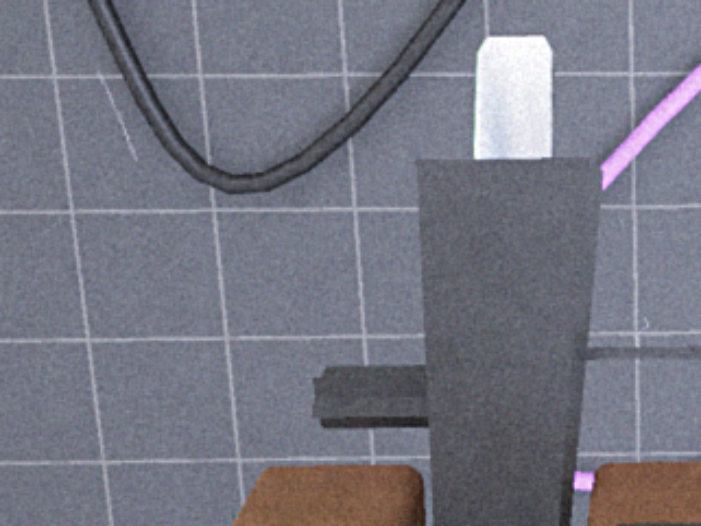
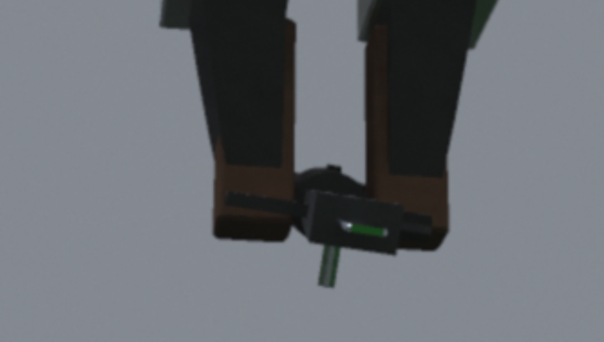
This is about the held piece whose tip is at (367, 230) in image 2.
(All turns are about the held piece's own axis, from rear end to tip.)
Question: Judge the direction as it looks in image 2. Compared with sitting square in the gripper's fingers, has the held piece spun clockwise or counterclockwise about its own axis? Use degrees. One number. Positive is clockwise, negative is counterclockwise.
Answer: 5.3
